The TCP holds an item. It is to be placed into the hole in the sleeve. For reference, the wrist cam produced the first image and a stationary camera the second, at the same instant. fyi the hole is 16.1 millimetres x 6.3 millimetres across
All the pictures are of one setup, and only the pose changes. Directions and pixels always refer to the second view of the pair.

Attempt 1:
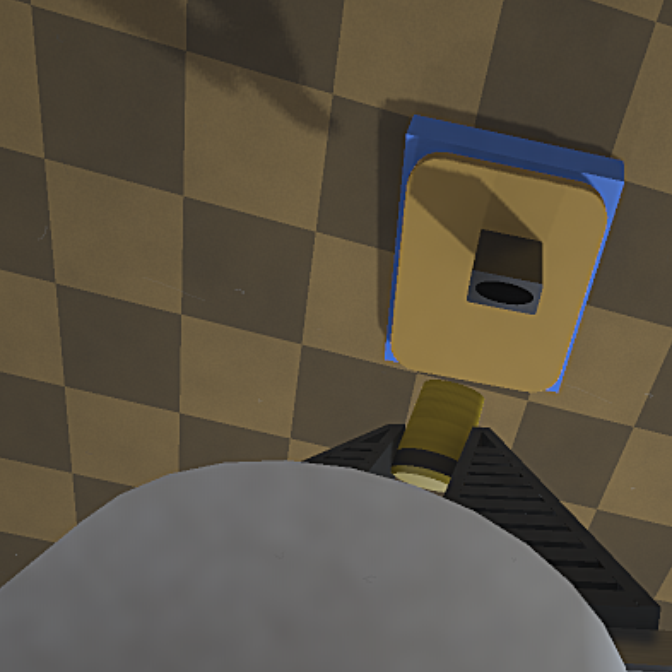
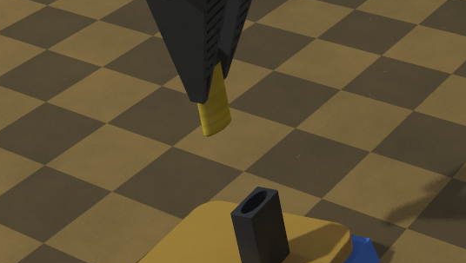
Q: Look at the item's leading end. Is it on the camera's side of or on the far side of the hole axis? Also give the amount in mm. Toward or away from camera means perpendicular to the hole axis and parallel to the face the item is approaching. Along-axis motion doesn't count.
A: far side, 16.6 mm

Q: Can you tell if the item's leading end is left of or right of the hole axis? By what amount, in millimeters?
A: left, 7.4 mm

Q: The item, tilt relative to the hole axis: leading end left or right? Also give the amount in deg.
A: left, 1 deg

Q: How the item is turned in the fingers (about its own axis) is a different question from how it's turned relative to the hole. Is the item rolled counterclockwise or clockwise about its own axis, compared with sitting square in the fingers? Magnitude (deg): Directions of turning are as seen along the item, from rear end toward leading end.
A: clockwise, 15 deg
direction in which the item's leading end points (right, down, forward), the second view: [0.14, 0.91, 0.38]

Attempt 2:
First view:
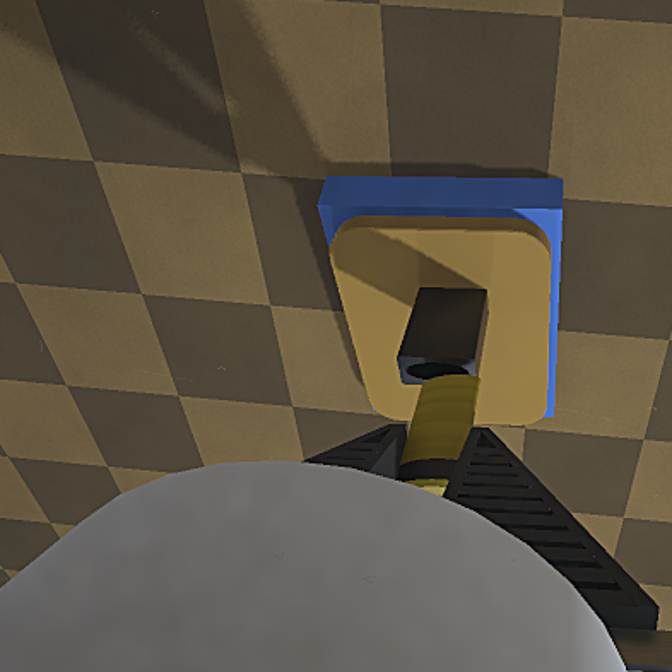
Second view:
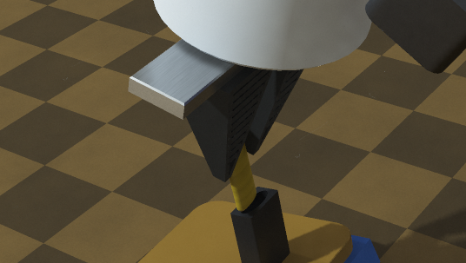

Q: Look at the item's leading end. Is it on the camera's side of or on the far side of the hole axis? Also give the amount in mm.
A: camera's side, 3.2 mm

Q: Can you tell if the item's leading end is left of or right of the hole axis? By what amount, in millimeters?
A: left, 2.6 mm

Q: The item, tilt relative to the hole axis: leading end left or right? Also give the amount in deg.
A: right, 1 deg

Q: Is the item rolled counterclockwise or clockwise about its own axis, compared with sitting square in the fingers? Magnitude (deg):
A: counterclockwise, 15 deg
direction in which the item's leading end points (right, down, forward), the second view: [0.18, 0.90, 0.40]

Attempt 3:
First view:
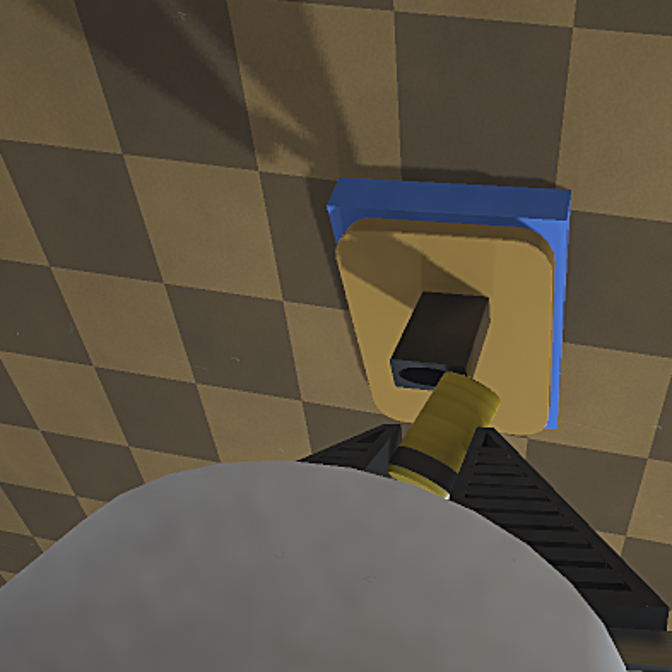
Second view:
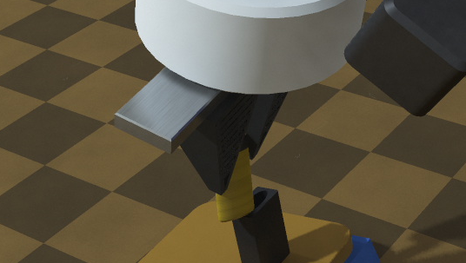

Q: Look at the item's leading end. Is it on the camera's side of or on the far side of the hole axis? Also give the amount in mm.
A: camera's side, 9.2 mm

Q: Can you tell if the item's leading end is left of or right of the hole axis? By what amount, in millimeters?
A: left, 7.4 mm

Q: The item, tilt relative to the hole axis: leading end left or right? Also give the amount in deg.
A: left, 6 deg

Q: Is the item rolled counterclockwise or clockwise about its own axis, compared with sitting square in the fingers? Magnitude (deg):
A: clockwise, 20 deg
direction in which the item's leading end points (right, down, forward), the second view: [0.07, 0.95, 0.31]

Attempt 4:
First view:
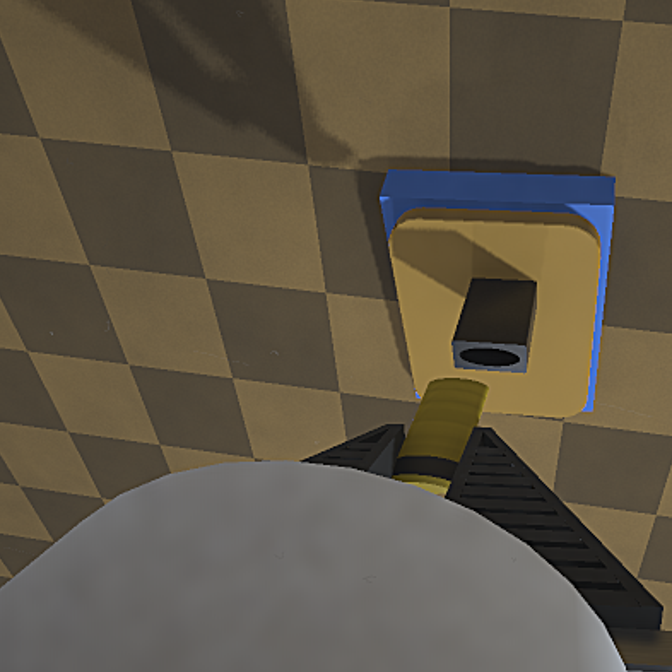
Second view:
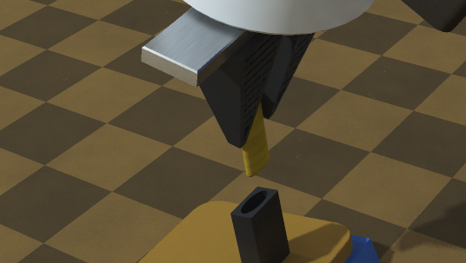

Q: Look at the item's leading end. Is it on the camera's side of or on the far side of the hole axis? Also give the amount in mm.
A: far side, 4.0 mm

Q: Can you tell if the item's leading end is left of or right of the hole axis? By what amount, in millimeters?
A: right, 4.1 mm

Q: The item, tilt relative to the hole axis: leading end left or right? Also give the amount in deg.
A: left, 2 deg

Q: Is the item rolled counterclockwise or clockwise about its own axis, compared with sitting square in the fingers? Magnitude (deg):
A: counterclockwise, 5 deg
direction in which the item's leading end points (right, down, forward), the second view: [0.12, 0.91, 0.41]
